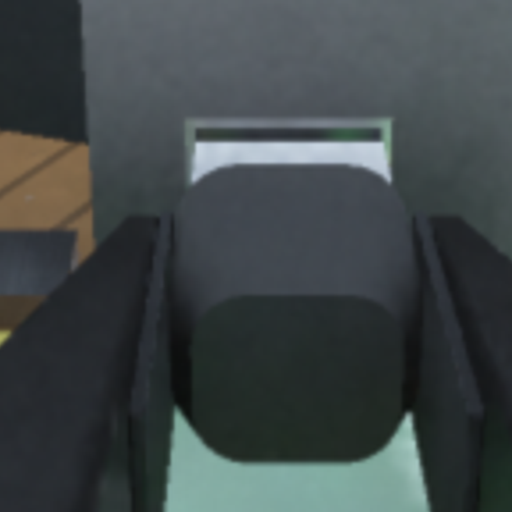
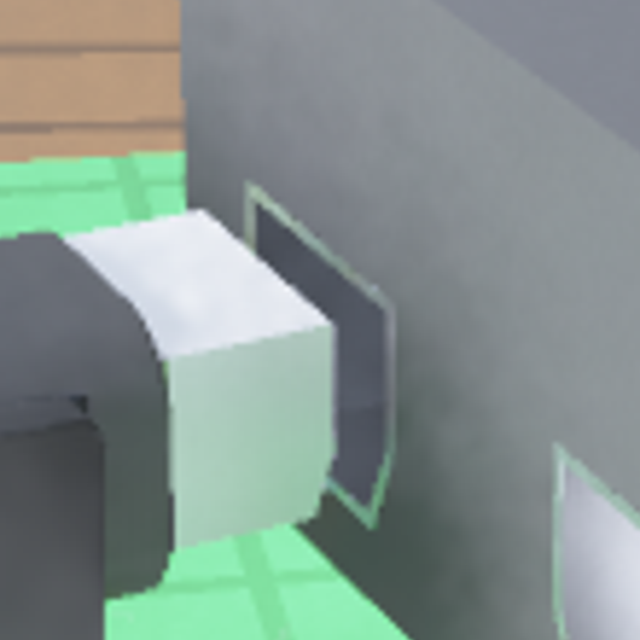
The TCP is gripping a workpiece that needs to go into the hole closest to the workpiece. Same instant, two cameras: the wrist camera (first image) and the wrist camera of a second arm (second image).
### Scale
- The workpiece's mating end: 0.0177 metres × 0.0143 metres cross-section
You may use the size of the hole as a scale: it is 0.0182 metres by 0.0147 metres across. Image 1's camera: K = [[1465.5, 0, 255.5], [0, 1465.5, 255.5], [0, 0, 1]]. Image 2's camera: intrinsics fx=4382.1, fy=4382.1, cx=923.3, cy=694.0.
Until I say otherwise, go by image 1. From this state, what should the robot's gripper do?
It's lined up and straight, so slide it straight in.

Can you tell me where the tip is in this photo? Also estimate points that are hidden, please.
[288, 209]

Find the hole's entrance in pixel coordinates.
[287, 197]

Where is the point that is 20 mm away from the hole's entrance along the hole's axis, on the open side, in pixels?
[292, 289]

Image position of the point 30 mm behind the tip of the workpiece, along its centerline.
[296, 364]

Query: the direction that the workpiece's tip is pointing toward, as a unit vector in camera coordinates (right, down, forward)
[0.00, -0.44, 0.90]

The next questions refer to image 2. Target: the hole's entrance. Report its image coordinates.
[320, 362]

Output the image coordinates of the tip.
[271, 371]

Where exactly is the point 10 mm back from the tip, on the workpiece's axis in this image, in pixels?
[119, 404]

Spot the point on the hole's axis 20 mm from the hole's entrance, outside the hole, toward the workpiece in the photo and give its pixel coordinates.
[14, 429]

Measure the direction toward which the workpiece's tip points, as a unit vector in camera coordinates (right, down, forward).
[0.84, -0.23, 0.49]

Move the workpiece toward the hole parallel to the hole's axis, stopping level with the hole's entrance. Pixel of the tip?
[321, 360]

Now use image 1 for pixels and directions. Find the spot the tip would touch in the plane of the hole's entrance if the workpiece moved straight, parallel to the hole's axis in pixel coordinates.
[287, 195]

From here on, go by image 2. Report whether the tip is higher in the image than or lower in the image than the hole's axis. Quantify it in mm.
Higher, 0.2 mm
